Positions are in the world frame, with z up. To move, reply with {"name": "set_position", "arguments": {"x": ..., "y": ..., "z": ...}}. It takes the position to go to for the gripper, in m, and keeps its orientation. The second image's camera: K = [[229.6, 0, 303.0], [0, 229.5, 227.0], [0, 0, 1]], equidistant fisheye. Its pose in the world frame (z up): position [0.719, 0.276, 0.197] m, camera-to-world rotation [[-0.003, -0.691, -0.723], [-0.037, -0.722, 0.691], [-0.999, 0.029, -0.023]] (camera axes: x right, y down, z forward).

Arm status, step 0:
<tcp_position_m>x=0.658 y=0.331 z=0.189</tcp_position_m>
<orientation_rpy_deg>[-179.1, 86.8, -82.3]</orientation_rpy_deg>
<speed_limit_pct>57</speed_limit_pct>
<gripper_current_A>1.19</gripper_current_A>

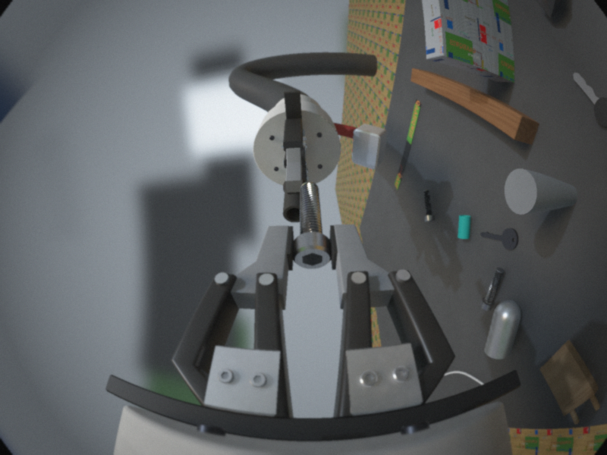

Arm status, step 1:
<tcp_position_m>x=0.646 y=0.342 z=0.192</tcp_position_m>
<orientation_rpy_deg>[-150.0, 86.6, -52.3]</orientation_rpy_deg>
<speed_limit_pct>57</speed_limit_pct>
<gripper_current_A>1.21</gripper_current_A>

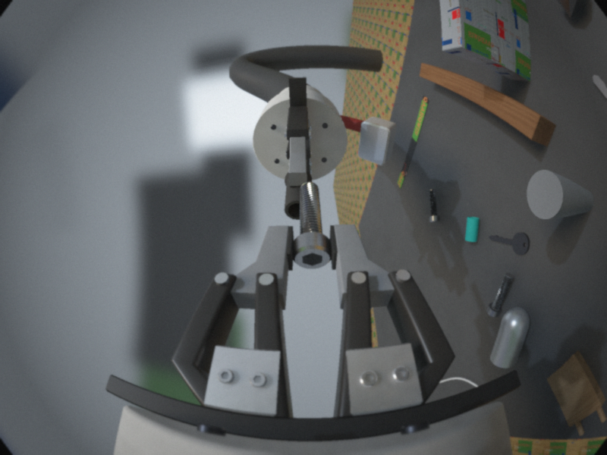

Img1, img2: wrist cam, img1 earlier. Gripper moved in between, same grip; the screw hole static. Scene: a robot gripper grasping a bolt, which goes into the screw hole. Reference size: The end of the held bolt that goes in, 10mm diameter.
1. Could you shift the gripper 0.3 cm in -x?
{"name": "set_position", "arguments": {"x": 0.643, "y": 0.342, "z": 0.192}}
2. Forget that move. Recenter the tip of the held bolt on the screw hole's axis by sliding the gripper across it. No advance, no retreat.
{"name": "set_position", "arguments": {"x": 0.630, "y": 0.342, "z": 0.198}}
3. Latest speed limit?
57%
